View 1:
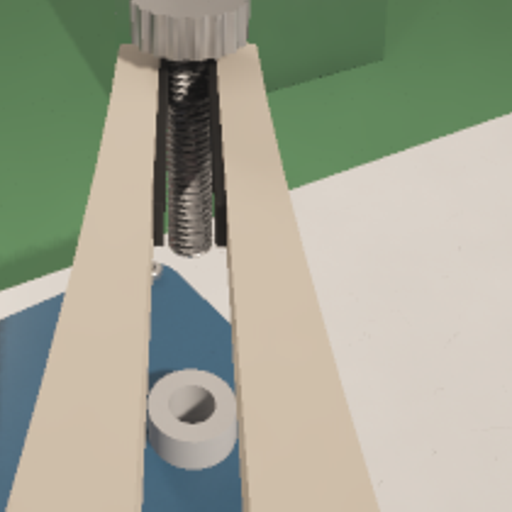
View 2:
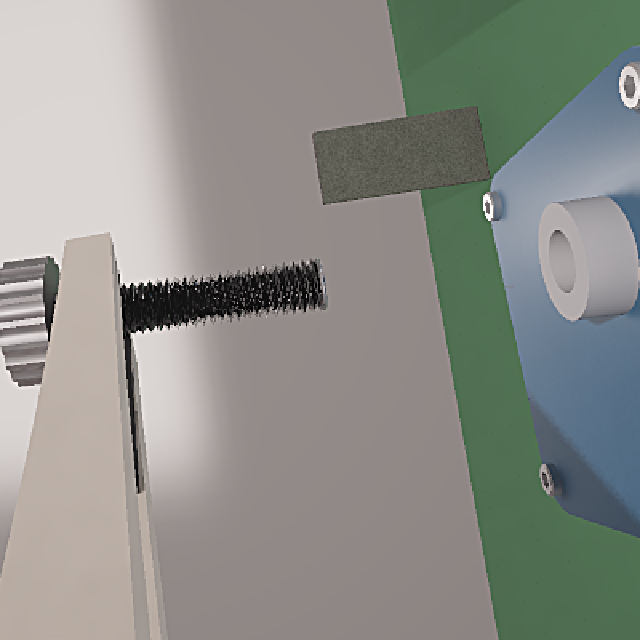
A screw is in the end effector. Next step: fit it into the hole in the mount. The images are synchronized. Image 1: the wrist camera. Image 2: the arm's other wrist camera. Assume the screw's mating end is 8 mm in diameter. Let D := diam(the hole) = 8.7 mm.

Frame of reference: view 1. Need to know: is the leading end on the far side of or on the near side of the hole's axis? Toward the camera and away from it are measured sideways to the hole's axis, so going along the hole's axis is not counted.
Far side

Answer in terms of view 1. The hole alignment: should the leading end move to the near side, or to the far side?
Near side

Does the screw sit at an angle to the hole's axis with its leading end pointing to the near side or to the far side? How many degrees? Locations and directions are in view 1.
0 degrees
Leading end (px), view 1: (190, 244)
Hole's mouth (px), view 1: (191, 403)
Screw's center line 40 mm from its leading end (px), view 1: (189, 33)
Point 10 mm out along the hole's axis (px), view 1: (191, 358)
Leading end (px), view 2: (322, 283)
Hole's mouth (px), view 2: (561, 261)
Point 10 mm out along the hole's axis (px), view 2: (484, 271)
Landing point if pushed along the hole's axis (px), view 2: (552, 252)
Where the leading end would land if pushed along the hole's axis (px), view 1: (191, 389)
